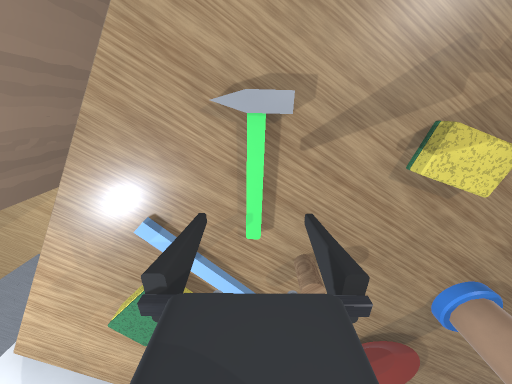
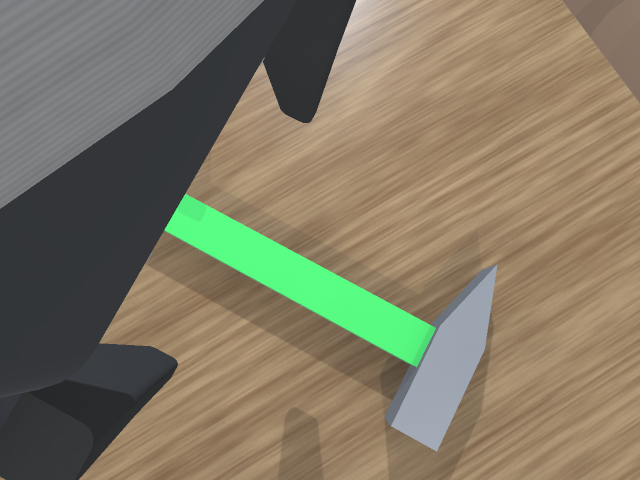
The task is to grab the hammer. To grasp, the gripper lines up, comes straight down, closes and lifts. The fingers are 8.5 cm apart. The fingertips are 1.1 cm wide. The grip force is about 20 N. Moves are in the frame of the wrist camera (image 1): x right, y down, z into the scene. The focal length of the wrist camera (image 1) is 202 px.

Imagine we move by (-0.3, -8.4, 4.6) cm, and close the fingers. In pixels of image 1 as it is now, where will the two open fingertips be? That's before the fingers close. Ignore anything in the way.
(214, 136) and (292, 136)

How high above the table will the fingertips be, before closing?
0.6 cm

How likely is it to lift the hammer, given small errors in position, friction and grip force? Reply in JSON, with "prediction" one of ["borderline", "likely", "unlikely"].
{"prediction": "likely"}

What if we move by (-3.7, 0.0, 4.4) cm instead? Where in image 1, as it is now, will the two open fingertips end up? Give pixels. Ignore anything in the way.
(182, 212) and (260, 213)

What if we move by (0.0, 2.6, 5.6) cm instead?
(218, 234) and (292, 234)

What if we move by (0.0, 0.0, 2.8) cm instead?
(213, 214) and (297, 214)

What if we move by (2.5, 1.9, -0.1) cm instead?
(235, 239) and (333, 240)
